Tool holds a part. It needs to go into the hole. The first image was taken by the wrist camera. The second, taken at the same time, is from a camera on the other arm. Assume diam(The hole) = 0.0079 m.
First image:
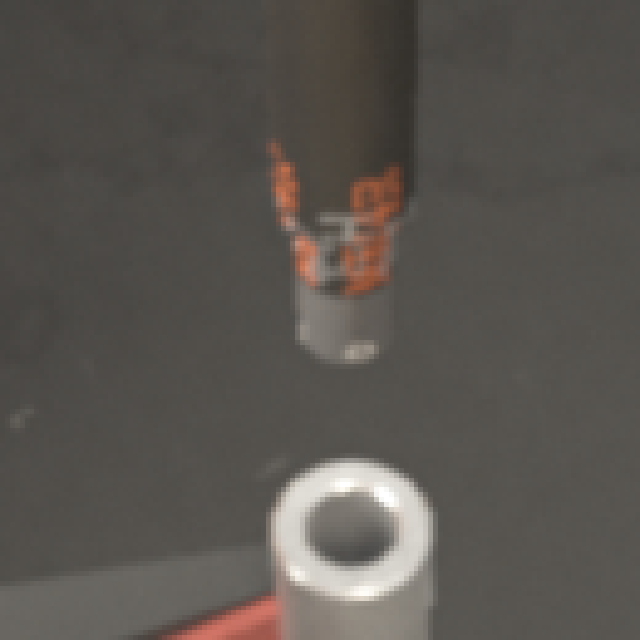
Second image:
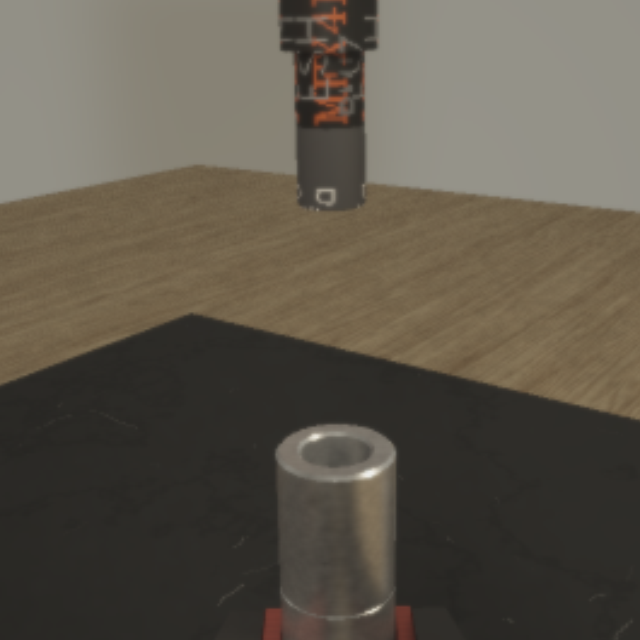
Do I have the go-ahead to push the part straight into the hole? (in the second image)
Yes. It's lined up and straight, so push it straight in.
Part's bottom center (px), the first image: (347, 328)
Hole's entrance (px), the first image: (351, 525)
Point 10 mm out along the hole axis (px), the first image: (350, 459)
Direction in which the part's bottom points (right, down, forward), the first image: [0.00, 0.52, 0.85]
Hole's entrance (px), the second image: (335, 448)
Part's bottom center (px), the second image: (331, 204)
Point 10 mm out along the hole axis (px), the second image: (334, 364)
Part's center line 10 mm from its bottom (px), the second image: (330, 106)
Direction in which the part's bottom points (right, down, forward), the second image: [0.02, 0.97, 0.25]
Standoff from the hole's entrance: 27.6 mm
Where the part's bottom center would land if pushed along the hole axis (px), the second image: (335, 448)
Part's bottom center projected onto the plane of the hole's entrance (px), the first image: (351, 525)
